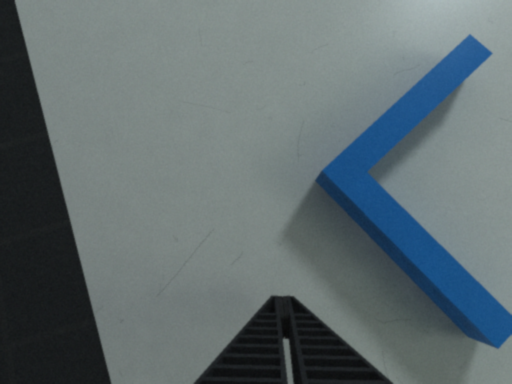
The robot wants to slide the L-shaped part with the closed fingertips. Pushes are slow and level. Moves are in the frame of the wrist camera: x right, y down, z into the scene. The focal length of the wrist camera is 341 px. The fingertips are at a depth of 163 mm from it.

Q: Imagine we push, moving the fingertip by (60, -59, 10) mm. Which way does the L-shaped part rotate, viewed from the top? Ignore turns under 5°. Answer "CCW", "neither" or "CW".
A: neither
